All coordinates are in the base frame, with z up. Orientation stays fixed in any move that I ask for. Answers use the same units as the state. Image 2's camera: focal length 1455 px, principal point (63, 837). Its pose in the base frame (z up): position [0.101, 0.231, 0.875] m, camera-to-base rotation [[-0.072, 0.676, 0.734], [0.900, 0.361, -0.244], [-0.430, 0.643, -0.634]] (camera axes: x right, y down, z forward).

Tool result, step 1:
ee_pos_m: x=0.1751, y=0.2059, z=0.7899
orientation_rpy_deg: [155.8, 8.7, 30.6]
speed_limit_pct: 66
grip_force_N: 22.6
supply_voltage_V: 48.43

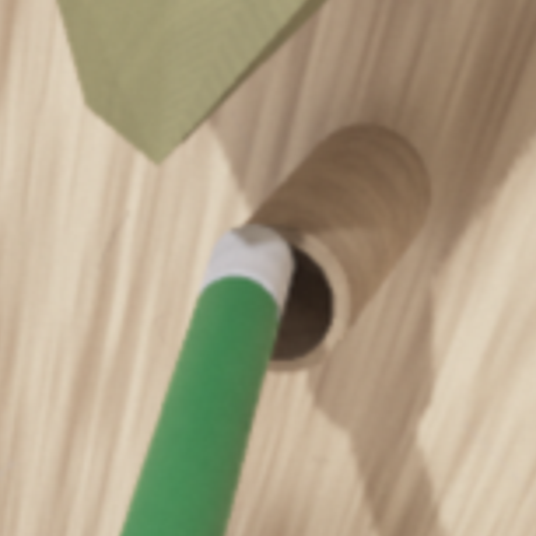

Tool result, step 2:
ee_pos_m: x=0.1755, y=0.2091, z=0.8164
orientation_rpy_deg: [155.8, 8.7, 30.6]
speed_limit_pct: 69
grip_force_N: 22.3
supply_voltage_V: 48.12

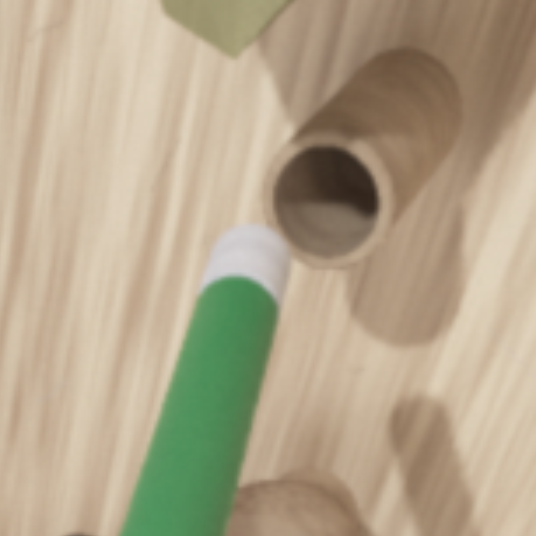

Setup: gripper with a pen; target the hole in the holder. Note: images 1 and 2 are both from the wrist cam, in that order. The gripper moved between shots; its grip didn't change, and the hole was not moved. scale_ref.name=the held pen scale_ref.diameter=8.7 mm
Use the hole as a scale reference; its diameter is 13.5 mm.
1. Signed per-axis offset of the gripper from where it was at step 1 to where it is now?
x=0.0004, y=0.0032, z=0.0265
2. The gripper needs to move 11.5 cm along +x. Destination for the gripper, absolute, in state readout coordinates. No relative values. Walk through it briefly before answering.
Now at x=0.1755, y=0.2091, z=0.8164
Move by x=0.1150, y=0.0000, z=0.0000
x: 0.1755 + 0.1150 = 0.2905
y: 0.2091 + 0.0000 = 0.2091
z: 0.8164 + 0.0000 = 0.8164
Answer: x=0.2905, y=0.2091, z=0.8164
